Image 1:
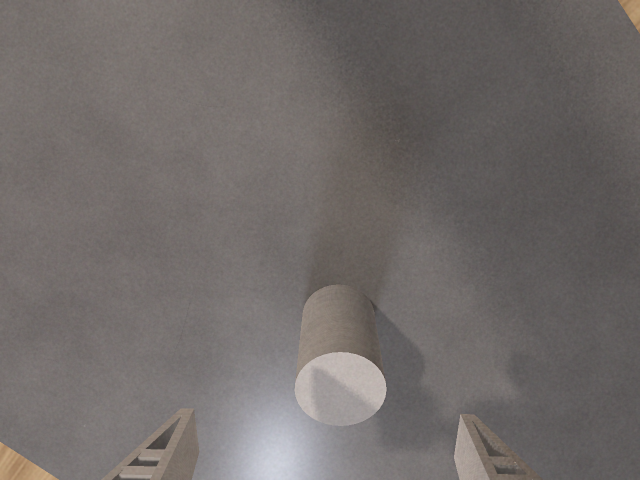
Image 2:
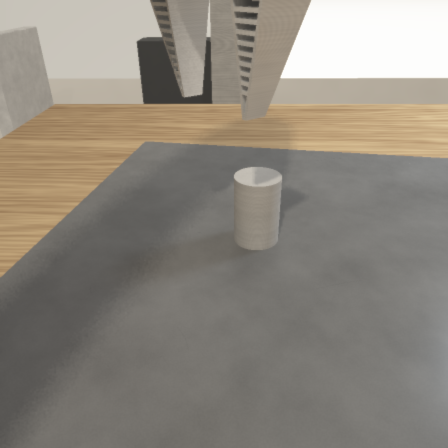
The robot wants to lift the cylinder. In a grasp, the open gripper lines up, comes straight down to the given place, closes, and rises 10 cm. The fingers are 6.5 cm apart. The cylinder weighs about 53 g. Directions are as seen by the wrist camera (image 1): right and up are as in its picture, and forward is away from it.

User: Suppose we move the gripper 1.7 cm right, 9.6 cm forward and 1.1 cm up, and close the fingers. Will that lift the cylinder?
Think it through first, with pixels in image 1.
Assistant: Open fingertips: (290, 319) and (433, 322)
Their height above the table: 2.3 cm
Way in: clear.
The fingers overlap it by 3.3 cm from their tips.
Width at the pads: 3.6 cm
Once gripped, the pads press on it about 5° from head-on.
Weight: about 53 g
Center of mass: (339, 348), 1.3 cm horizontally from the middle of where it's gripped
The pads can hold that.
Answer: Yes.

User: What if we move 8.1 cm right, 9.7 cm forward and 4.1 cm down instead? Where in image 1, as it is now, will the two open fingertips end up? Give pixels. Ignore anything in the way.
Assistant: (429, 433) and (572, 436)

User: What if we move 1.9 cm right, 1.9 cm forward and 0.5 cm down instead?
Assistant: (279, 420) and (504, 425)
